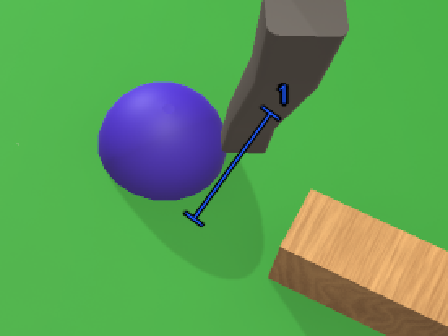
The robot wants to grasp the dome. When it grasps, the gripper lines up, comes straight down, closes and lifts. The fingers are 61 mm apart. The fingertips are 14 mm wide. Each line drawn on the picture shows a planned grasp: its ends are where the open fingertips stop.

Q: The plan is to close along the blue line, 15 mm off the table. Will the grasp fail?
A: Yes.
